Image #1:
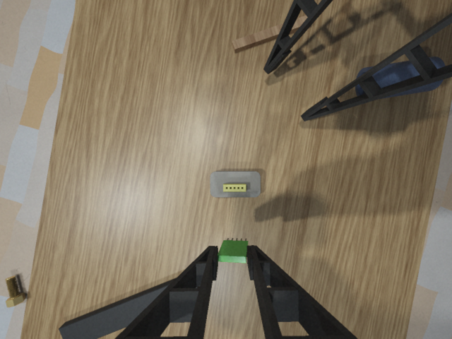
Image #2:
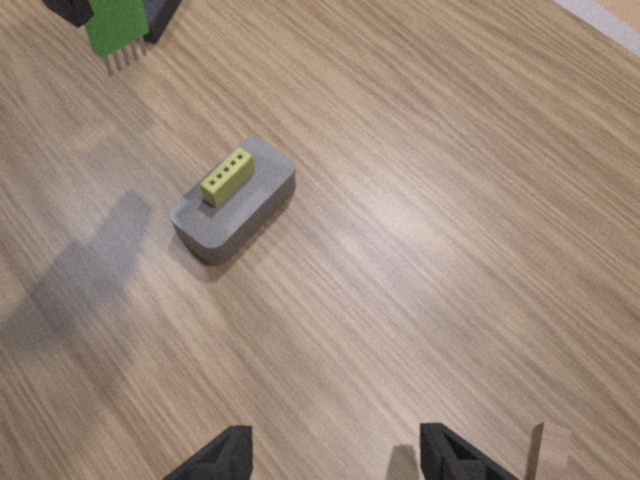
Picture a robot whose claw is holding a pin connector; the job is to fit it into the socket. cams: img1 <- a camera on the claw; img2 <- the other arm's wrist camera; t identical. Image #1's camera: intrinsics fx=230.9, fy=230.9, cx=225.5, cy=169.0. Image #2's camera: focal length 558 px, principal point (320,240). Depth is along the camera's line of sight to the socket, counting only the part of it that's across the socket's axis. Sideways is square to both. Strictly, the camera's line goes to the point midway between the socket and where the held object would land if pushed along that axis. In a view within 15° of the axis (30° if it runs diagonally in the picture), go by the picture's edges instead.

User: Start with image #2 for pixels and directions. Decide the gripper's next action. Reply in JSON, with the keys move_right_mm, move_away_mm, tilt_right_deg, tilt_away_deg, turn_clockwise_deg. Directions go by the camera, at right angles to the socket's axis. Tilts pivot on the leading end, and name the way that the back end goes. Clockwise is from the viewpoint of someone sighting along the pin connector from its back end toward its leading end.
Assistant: {"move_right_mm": 20.2, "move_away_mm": -31.2, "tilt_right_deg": -4, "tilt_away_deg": -8, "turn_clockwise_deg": 1}

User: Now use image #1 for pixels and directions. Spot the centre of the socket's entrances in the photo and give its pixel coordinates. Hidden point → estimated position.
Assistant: (234,188)

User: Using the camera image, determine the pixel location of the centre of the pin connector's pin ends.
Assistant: (237,238)

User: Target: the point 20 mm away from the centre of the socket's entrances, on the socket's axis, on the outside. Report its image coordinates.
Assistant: (235,190)

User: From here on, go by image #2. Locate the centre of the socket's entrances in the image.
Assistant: (226,169)

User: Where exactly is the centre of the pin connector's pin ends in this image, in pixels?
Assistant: (128,65)

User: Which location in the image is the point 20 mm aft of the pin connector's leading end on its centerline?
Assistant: (112,7)

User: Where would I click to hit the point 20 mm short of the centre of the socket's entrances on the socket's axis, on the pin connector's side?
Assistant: (217,133)

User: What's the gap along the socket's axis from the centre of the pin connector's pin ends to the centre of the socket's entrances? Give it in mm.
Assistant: 26 mm

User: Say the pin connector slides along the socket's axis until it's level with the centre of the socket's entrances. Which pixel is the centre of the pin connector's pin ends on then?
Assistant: (149,118)

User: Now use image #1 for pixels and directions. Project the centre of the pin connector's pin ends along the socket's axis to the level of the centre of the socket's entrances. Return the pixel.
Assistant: (236,229)

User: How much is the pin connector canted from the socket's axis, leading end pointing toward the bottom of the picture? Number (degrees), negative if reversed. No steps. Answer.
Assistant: -5
